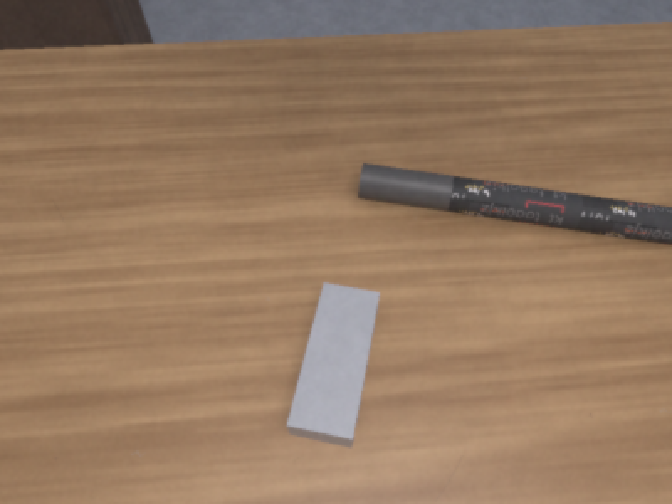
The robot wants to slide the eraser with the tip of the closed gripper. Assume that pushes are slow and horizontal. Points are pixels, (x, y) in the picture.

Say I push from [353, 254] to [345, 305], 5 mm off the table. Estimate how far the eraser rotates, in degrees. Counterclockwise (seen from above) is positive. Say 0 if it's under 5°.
0
